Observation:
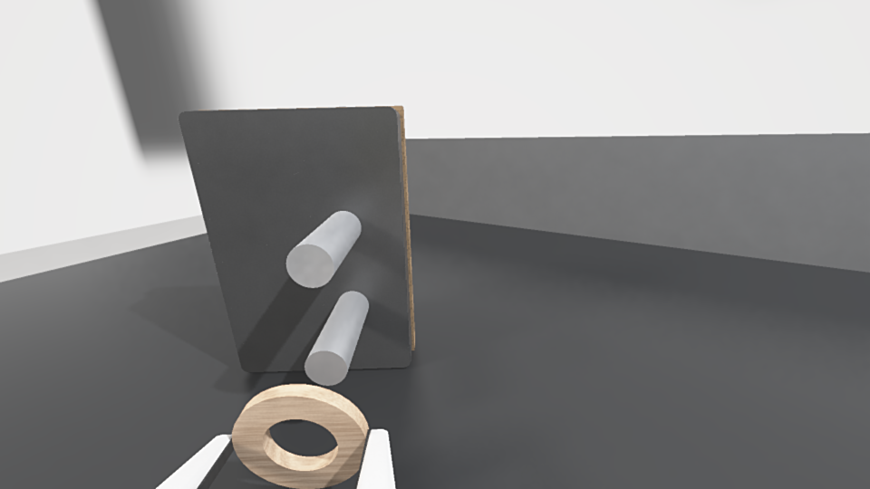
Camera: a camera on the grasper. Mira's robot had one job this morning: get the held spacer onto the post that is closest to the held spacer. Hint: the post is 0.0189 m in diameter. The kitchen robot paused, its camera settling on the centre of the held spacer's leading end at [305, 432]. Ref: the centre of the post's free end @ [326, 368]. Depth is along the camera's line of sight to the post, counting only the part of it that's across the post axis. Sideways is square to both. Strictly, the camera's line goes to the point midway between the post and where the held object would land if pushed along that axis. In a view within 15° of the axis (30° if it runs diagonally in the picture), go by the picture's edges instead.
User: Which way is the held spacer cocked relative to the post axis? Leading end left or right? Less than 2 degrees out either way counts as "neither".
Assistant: neither

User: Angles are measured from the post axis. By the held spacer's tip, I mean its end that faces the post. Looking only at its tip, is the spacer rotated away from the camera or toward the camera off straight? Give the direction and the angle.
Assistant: Toward the camera, 3°

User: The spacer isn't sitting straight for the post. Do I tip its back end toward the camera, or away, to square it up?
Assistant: Toward

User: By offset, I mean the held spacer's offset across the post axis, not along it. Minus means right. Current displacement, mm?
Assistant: -2.4 mm

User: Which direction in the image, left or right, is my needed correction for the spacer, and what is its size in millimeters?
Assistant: Left, 2.4 mm

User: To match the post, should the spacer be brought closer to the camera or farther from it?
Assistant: Closer

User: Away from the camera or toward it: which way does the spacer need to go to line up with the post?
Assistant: toward
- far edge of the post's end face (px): [319, 384]
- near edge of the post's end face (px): [332, 352]
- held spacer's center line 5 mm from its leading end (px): [300, 445]
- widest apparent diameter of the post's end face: 43 px
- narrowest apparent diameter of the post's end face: 34 px
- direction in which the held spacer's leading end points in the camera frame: [-0.02, -0.38, 0.93]

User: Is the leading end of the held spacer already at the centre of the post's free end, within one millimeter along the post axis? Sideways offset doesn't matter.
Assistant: no
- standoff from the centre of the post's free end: 29.2 mm
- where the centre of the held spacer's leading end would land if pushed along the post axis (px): [328, 377]
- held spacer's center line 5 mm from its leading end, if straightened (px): [300, 444]
